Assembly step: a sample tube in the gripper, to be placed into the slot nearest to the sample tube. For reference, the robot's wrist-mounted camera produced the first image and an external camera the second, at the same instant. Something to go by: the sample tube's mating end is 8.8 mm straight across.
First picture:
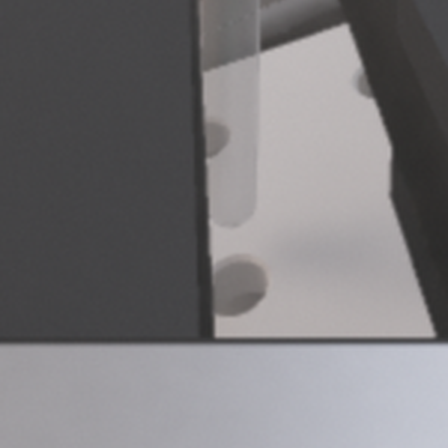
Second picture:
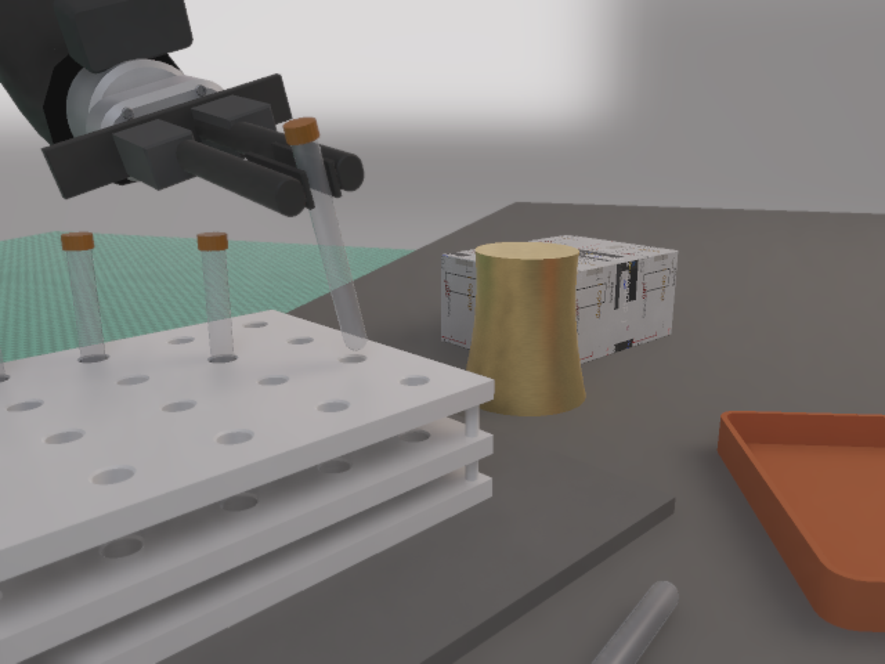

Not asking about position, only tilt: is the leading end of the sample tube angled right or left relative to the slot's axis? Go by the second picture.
right

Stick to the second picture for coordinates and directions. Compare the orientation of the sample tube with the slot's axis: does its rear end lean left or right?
left

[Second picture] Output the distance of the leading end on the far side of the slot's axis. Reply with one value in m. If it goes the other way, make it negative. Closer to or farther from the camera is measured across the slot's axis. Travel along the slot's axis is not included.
-0.0061

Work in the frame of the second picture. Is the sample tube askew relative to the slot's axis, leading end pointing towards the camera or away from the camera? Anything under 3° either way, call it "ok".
away
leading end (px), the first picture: (228, 222)
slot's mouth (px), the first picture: (234, 284)
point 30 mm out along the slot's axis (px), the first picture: (178, 130)
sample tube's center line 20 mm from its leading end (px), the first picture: (230, 107)
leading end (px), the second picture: (357, 348)
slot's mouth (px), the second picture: (352, 358)
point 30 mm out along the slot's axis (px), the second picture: (349, 283)
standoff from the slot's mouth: 0.0059 m
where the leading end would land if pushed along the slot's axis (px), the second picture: (358, 363)
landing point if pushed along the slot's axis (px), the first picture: (238, 250)

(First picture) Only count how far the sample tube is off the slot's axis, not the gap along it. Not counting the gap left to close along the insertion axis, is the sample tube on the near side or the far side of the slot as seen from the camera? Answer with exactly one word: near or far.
far

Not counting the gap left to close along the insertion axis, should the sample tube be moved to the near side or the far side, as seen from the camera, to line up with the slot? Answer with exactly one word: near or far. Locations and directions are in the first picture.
near
